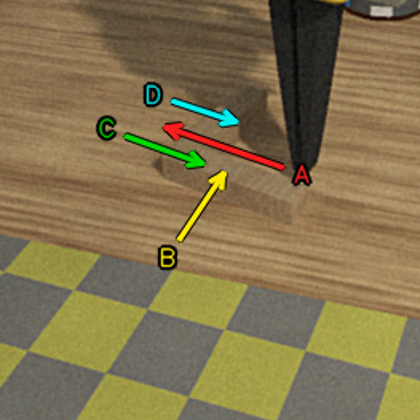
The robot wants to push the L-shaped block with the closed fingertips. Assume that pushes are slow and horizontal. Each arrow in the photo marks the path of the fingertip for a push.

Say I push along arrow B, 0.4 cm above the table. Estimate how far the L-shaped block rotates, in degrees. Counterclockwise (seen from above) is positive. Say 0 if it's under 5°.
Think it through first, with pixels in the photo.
The push goes from [179, 239] to [223, 173].
In the photo, it goes mostly up.
The center of mass is at [229, 155]. Projected to the push's height, it's at [230, 161].
The push's line passes through the center of mass.
Pushing up, through the center of mass, slides it with almost no turn.
Answer: 0
